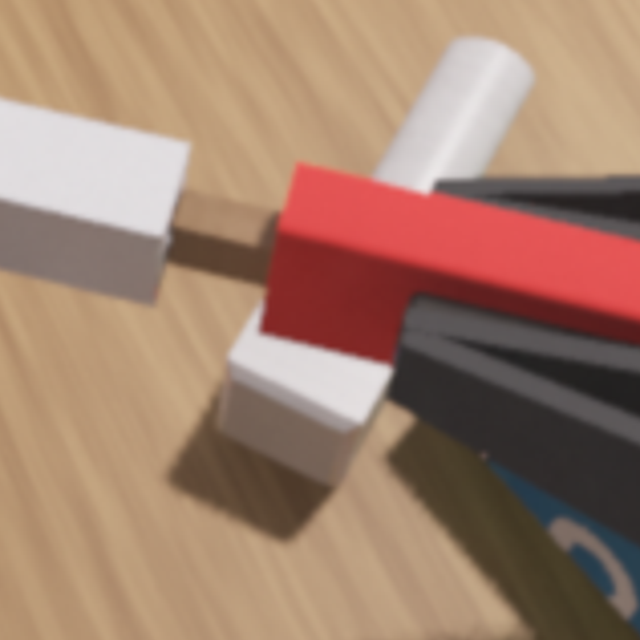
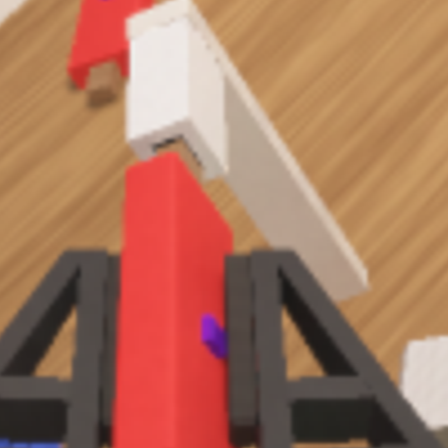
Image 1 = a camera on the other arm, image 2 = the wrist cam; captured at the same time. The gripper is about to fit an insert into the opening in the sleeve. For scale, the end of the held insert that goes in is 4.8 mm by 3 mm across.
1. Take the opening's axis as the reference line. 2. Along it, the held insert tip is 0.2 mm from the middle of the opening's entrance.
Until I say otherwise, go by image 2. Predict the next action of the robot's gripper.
It's lined up and straight, so push it straight in.
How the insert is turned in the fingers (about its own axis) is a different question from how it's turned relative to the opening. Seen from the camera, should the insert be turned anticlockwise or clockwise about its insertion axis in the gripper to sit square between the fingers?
Clockwise
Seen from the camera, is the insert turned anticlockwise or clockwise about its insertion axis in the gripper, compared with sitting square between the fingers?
Anticlockwise
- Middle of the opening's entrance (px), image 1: (171, 227)
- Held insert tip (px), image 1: (175, 226)
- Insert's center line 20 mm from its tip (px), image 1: (476, 300)
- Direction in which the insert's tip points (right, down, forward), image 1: [-0.96, -0.25, 0.12]
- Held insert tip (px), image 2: (180, 158)
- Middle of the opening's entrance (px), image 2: (177, 157)
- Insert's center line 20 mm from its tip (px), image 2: (180, 299)
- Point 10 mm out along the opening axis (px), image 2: (178, 224)
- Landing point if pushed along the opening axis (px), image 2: (180, 157)
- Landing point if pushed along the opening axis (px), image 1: (172, 225)
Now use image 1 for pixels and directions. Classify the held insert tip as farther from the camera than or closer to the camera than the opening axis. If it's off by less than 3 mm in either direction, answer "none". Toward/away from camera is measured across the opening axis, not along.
none
